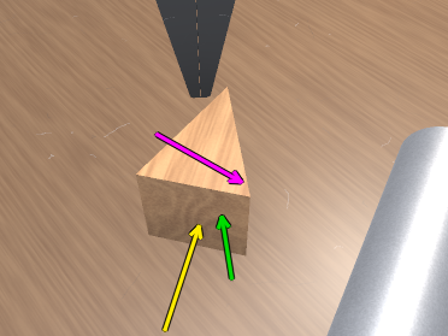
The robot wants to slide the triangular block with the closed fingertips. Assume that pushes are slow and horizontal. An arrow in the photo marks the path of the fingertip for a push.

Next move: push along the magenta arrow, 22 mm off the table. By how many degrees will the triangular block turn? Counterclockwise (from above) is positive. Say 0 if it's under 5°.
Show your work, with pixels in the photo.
The push goes from [157, 134] to [240, 181].
In the photo, it goes mostly right.
The center of mass is at [206, 182].
The push's line passes above the center of mass.
Pushing right, above the center of mass, turns it clockwise.
Answer: -55
